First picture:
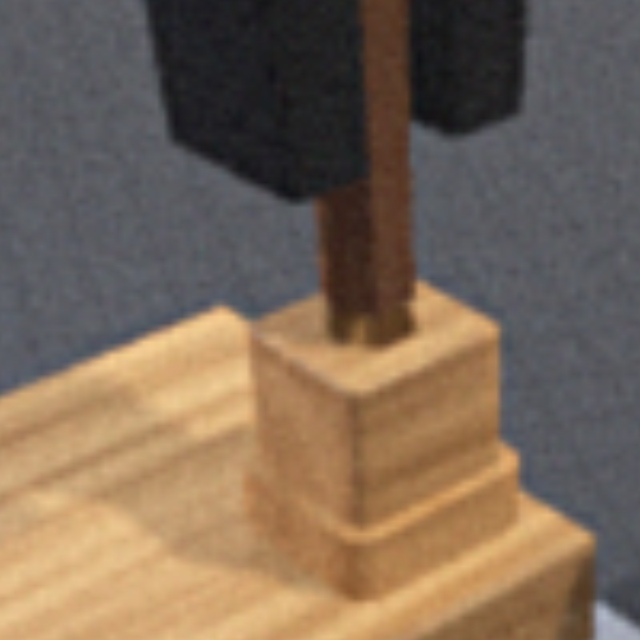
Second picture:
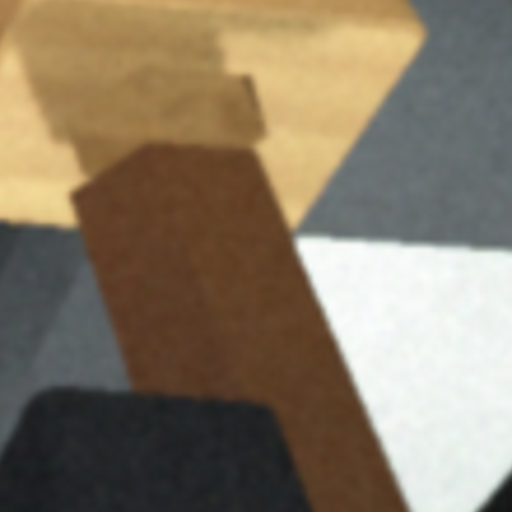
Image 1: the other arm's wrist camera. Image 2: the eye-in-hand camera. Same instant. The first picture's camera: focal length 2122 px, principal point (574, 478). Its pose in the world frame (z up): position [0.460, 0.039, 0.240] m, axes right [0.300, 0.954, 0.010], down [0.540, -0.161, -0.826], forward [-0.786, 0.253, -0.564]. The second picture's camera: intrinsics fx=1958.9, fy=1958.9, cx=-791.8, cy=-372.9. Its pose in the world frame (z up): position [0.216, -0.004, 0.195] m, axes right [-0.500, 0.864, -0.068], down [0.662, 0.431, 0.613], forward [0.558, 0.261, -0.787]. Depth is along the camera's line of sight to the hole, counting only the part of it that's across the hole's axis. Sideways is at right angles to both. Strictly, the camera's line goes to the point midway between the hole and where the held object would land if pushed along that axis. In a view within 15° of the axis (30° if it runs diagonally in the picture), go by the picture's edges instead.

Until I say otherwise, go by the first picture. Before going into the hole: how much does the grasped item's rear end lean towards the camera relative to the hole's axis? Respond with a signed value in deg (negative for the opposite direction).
0
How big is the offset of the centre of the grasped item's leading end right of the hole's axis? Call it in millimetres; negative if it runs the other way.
-0.3
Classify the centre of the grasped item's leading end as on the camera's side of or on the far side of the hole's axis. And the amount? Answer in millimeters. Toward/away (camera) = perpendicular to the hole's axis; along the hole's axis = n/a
0.9 mm to the camera's side
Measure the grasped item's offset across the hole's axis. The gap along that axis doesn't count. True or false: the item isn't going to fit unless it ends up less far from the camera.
False
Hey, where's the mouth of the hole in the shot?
(372, 325)
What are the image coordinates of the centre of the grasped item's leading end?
(367, 293)
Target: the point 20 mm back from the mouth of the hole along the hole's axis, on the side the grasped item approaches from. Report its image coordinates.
(363, 154)
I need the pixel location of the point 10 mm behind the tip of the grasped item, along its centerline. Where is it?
(363, 208)
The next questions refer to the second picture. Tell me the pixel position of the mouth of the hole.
(165, 127)
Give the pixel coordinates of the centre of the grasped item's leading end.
(171, 201)
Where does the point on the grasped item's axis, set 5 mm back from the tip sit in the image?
(203, 285)
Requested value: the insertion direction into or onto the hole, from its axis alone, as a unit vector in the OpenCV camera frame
[0.07, -0.61, 0.79]
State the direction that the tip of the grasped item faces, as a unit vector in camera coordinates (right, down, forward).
[0.07, -0.61, 0.79]
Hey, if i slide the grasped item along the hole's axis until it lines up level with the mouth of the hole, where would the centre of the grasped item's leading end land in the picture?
(145, 132)
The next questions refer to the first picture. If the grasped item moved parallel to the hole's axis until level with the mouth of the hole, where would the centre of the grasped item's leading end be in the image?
(369, 329)
